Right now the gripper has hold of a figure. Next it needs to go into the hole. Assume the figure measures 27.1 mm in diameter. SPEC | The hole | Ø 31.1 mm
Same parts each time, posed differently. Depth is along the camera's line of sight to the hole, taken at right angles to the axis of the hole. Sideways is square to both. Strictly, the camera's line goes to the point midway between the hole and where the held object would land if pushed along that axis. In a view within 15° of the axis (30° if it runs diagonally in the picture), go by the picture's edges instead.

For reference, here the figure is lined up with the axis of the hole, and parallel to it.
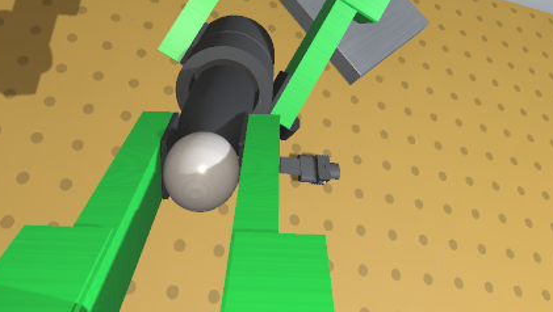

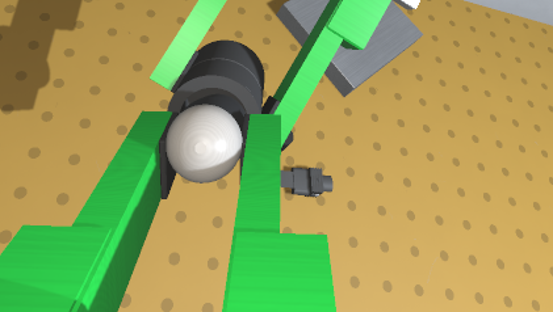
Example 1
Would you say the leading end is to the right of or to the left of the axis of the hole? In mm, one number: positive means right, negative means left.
2.2
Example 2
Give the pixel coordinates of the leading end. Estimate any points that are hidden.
[217, 125]

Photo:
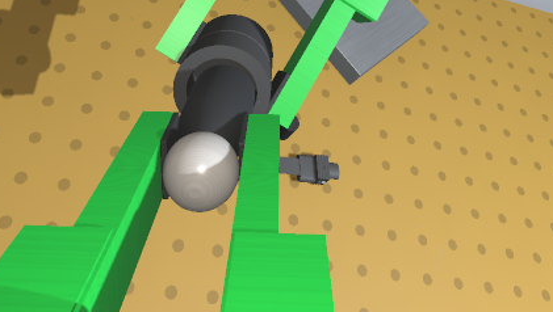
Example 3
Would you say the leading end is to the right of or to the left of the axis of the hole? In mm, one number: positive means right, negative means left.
1.2
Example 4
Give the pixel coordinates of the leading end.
[224, 93]

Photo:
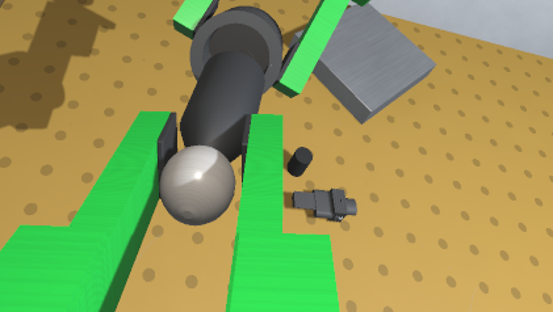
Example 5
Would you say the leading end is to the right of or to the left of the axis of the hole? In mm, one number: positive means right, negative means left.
0.8
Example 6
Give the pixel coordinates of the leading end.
[233, 77]

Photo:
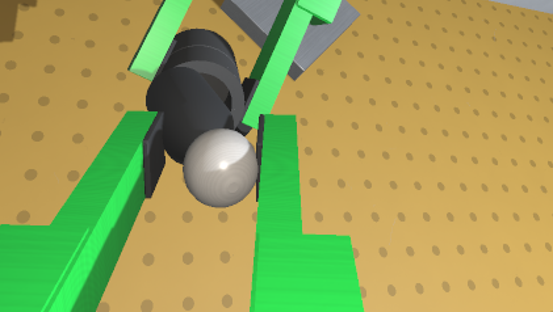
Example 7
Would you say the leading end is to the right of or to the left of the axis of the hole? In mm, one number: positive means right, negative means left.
-9.3
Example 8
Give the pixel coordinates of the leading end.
[177, 96]

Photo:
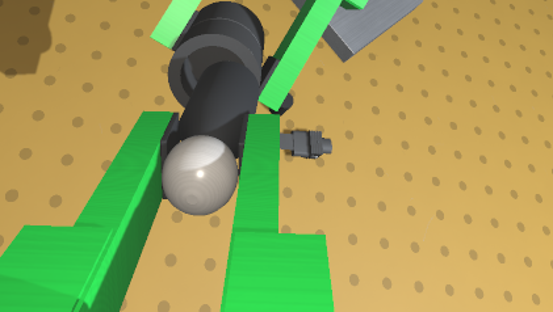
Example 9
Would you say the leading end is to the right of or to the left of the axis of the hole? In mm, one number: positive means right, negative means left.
7.7
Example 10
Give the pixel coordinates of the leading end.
[228, 89]

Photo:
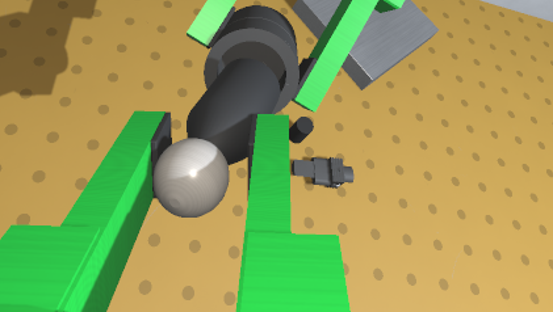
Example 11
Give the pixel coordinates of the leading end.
[250, 86]

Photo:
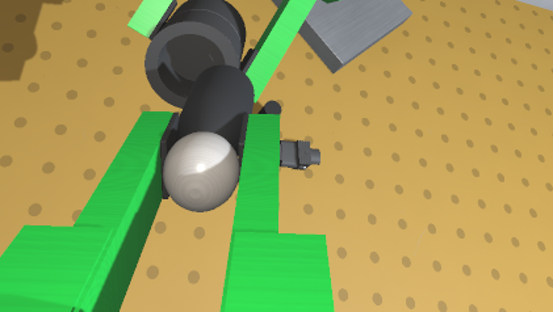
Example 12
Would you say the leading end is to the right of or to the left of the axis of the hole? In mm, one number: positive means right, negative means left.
17.5
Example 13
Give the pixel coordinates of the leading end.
[223, 93]
